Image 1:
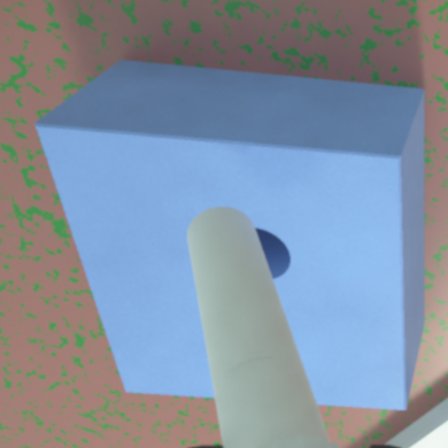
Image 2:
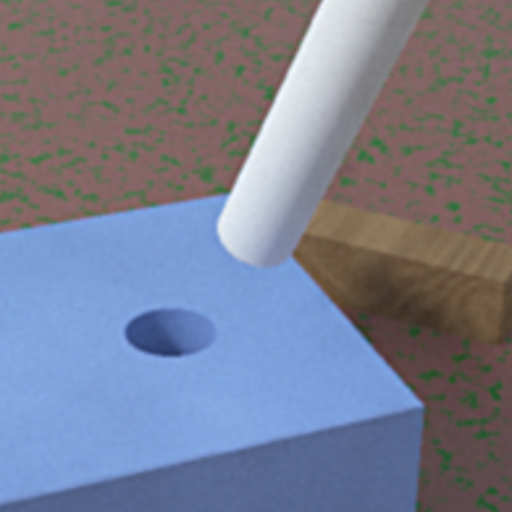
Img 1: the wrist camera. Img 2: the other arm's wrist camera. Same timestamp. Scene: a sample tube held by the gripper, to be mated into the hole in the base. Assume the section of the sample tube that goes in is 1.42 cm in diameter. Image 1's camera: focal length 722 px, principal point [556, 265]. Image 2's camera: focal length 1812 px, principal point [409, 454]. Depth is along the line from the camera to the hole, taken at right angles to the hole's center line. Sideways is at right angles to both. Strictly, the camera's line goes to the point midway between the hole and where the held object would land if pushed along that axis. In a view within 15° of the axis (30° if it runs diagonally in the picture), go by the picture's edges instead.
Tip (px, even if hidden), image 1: [221, 233]
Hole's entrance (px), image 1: [257, 254]
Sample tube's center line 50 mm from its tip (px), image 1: [252, 352]
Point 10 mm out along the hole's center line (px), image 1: [244, 277]
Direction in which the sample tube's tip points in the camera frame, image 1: [-0.46, -0.45, 0.76]
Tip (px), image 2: [254, 238]
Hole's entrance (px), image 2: [171, 332]
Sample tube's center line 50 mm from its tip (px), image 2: [352, 46]
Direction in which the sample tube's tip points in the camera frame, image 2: [-0.37, 0.51, 0.78]
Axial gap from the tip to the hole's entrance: 15 mm
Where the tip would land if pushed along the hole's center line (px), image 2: [253, 312]
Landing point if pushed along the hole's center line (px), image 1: [244, 199]

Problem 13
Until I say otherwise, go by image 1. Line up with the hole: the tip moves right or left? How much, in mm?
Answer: Right, 9 mm

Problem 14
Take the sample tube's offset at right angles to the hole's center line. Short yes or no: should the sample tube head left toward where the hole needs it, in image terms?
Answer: No

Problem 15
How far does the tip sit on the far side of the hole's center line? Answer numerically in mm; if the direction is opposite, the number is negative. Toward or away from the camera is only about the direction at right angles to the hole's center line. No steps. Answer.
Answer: -13

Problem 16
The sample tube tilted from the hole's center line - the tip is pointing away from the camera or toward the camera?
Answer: Away

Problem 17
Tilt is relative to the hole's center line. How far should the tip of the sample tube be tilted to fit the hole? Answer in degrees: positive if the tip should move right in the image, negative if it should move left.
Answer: +18.3°

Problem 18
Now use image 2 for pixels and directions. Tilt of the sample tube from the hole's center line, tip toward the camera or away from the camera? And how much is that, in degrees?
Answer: Away, 22.3°

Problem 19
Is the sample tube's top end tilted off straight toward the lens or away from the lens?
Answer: Toward the lens, 22.3 degrees.

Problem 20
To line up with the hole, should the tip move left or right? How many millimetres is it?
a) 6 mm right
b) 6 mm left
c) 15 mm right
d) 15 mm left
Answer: d
